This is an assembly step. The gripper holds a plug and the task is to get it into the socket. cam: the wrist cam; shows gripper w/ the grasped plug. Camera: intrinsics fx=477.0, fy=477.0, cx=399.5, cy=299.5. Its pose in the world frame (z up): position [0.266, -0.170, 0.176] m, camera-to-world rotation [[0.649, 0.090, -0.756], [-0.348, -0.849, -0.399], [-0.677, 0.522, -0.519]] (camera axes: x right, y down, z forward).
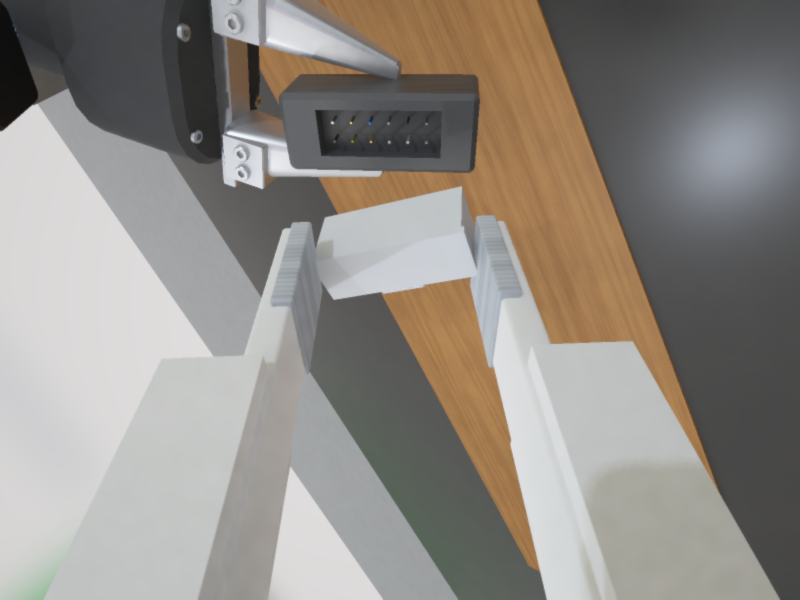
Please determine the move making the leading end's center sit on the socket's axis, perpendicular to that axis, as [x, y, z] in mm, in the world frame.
[-2.5, 14.2, 5.3]
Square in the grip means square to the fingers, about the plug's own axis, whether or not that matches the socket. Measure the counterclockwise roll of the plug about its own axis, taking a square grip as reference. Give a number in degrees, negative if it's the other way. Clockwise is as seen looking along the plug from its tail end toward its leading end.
+18
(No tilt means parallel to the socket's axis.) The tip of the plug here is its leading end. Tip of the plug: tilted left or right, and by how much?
Left by 3°
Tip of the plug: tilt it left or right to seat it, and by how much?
Right by 3°
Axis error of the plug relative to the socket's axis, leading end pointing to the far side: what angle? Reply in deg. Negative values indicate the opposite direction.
-10
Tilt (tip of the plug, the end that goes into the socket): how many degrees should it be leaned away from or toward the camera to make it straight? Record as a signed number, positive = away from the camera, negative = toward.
10°
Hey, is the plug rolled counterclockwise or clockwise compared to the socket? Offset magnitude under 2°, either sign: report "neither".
counterclockwise
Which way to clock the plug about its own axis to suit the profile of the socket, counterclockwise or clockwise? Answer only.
clockwise
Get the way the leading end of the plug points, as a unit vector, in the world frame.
[-0.49, 0.36, -0.79]
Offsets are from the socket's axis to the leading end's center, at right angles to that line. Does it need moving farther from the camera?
No.
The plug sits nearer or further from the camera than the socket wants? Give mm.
Further, 8 mm.
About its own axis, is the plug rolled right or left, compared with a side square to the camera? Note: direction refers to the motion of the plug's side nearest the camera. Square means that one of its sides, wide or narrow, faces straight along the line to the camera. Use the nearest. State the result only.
left
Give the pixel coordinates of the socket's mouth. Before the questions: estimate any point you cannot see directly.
(378, 134)
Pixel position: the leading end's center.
(399, 222)
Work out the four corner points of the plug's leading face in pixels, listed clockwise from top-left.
(325, 216), (461, 185), (474, 227), (346, 253)
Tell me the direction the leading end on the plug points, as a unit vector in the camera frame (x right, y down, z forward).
[0.09, -0.76, 0.64]
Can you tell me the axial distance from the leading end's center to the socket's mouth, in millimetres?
34 mm
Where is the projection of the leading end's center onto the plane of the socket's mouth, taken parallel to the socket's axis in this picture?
(410, 170)
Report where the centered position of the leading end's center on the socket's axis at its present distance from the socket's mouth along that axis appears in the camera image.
(360, 181)
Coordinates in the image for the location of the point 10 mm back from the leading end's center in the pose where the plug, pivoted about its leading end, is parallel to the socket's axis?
(395, 241)
